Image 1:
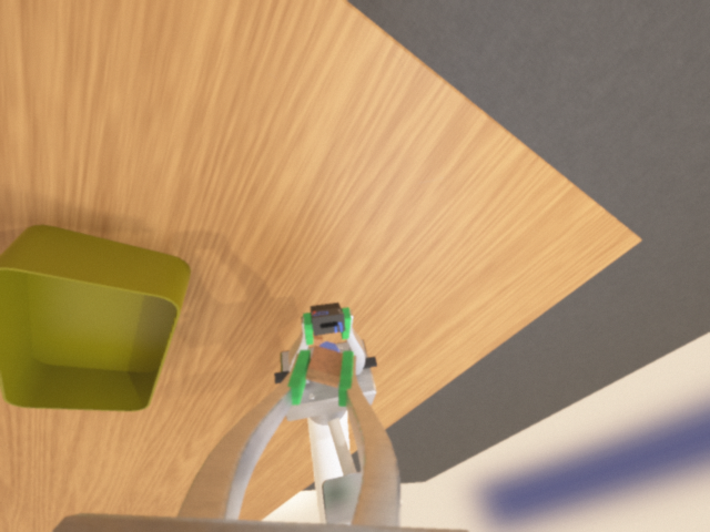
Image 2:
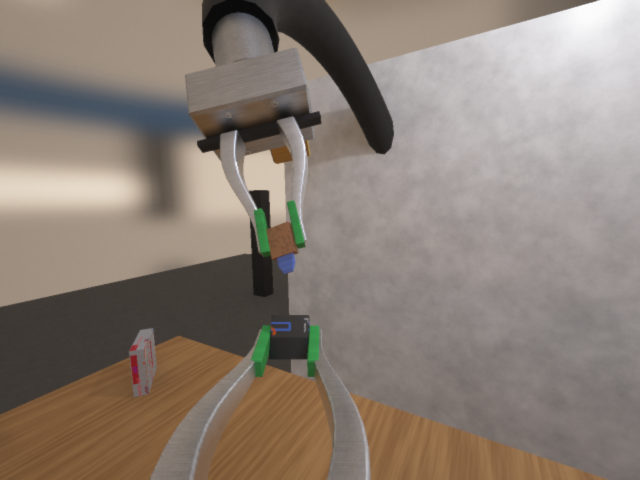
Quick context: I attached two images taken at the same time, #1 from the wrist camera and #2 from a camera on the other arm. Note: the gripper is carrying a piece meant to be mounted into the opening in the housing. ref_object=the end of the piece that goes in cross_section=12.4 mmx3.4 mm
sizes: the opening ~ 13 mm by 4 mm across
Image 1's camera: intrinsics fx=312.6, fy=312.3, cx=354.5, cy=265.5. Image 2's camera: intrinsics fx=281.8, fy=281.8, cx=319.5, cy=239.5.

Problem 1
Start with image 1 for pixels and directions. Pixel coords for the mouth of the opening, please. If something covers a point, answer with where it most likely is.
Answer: (329,324)
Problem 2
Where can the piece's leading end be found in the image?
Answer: (330,343)
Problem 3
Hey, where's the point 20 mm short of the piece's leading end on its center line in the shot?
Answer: (326,363)
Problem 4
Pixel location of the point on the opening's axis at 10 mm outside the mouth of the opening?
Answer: (330,331)
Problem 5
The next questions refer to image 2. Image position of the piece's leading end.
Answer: (288,272)
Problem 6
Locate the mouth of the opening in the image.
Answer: (291,316)
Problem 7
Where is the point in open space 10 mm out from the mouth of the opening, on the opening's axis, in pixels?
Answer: (291,300)
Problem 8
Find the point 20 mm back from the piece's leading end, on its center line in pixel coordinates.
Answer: (282,244)
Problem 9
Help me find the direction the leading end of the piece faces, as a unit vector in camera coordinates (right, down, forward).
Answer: [0.24, 0.92, -0.32]
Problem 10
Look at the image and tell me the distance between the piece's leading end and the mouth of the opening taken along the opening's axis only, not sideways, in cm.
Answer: 2.78 cm
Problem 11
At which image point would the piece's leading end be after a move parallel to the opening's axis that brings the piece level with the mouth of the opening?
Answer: (286,316)
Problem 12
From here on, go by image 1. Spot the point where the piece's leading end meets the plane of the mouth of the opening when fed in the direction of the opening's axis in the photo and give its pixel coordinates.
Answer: (325,324)
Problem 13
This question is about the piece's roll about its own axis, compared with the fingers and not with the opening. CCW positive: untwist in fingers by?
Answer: +16°
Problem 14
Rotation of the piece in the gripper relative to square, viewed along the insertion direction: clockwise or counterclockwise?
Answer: Clockwise
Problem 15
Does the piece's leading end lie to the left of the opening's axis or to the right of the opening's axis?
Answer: Left
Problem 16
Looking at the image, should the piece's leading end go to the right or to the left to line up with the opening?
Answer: Right
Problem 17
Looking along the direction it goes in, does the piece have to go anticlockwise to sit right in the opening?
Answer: Yes
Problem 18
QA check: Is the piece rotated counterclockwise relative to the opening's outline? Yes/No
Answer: No
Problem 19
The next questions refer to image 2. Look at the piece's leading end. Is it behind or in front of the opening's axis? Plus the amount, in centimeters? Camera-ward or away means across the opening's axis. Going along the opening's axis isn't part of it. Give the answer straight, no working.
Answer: Behind, 0.07 cm
